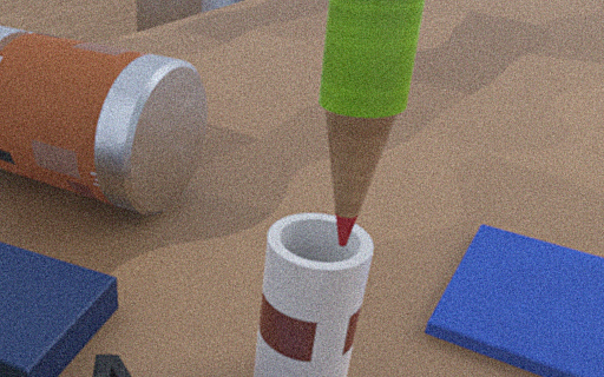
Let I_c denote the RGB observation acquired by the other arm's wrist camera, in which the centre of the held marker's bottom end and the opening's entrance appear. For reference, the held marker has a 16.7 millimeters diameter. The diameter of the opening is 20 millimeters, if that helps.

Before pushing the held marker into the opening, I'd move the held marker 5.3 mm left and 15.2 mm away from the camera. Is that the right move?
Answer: Not yet. Swing the held marker's top 3° toward the camera, pivoting on its leading end. Then make that move, and slide it straight in.
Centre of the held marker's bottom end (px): (342, 244)
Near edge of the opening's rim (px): (315, 261)
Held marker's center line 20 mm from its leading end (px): (353, 161)
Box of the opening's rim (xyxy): [279, 219, 361, 262]
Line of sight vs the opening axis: 58°
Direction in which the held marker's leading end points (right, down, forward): [0.03, 0.86, 0.51]
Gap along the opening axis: 9.2 mm
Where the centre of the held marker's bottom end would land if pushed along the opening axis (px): (336, 277)
